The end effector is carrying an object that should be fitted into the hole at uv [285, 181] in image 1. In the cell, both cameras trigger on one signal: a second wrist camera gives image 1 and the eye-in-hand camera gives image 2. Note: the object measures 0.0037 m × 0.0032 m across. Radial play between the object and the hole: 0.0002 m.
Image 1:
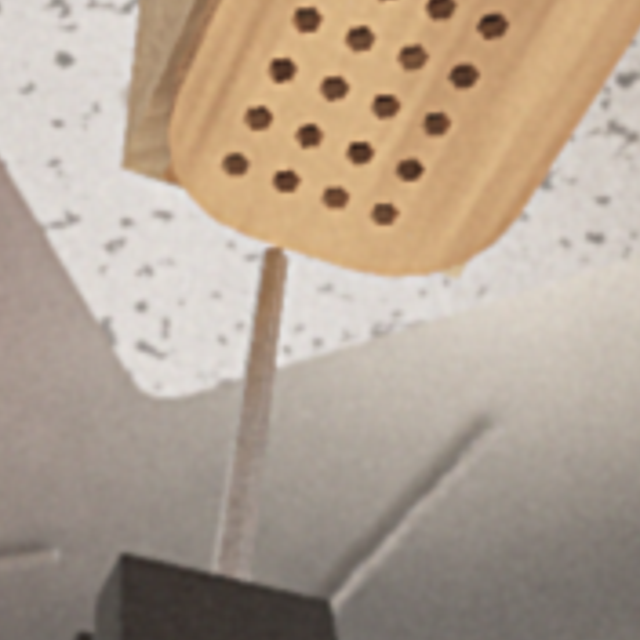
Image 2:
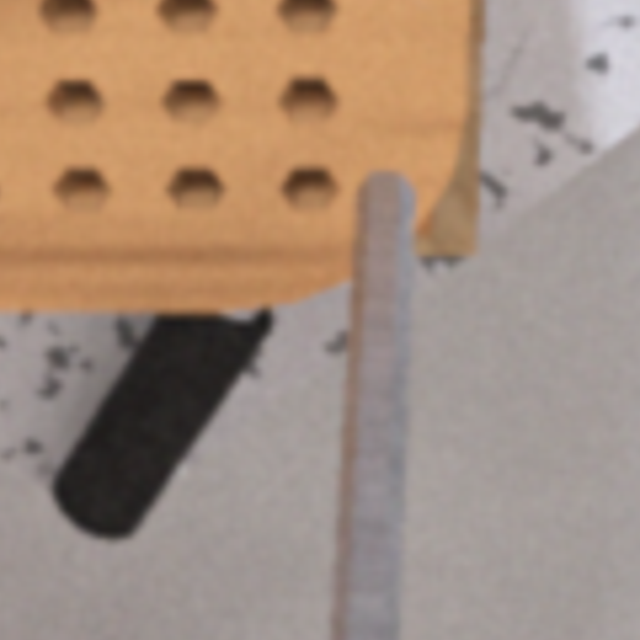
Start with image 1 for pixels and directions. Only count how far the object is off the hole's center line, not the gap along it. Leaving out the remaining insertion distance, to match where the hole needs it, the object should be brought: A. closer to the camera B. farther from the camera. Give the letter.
A
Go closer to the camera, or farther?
Closer.
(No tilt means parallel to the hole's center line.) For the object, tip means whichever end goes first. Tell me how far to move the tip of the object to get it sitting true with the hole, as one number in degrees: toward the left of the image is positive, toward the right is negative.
6°
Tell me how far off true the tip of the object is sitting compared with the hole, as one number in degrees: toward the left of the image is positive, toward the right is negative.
-6°
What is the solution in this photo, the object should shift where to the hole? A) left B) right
B
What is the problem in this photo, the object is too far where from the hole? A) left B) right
A
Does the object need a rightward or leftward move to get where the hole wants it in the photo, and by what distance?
Rightward, 2 mm
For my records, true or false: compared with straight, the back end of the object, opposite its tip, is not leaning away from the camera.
True
